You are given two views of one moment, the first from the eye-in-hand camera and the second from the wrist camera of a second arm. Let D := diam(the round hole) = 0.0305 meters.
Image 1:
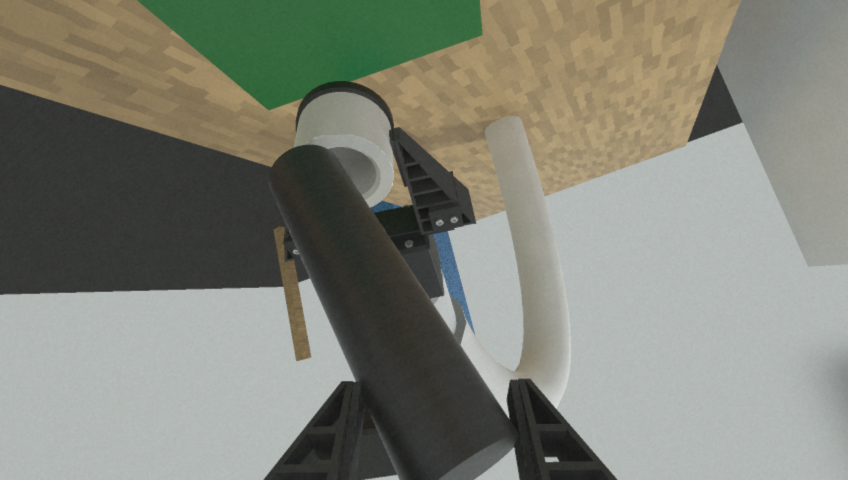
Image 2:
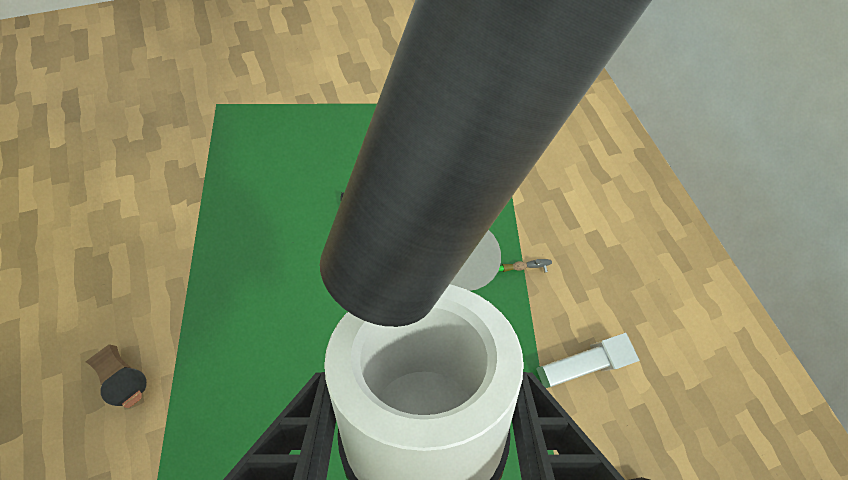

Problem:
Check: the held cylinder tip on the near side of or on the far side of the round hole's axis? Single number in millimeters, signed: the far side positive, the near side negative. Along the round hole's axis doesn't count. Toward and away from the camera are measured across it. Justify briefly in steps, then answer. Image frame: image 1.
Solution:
Image 1: tip at [306, 176], round hole at [342, 177]
Image 2: tip at [381, 273], round hole at [424, 349]
Let g be the gap along the axis, d the offset away from image 1's camera, and s the offset to the right in image 1
s ≈ -15.5 mm
In image 1 it looks 1.1 mm out along the axis: 0.65 g + 0.76 d + 0.05 s = 1.1
In image 2 it looks 17.9 mm out along the axis: 0.59 g - 0.72 d - 0.36 s = 17.9
Solving: g = 11.7 mm, d = -7.5 mm
Final answer: -7.5
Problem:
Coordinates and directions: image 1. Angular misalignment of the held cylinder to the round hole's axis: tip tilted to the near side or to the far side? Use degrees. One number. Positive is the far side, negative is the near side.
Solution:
8
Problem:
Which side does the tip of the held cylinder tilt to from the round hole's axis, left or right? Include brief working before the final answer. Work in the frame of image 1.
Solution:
Tip at [306, 176]
50 mm back along its center line: [350, 258]
If it were straight, that would be at [291, 274]
The difference has a component of 57.7 px right
At about 3.02 px/mm, that's 57.7 / 3.02 = 19.1 mm
Its back end leans asin(19.1 / 50) = 22° that way, so its tip points left
Final answer: left
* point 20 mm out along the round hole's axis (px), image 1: [340, 208]
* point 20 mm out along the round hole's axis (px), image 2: [424, 290]
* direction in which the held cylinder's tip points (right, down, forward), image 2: [-0.40, 0.68, 0.62]
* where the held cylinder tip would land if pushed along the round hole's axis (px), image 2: [384, 306]
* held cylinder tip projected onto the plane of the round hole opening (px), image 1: [308, 158]
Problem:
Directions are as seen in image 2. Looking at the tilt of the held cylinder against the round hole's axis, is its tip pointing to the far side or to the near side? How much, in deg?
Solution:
6° to the far side
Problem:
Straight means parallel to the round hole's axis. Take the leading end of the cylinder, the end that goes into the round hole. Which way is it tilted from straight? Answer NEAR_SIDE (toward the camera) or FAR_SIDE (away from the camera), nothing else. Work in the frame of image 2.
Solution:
FAR_SIDE
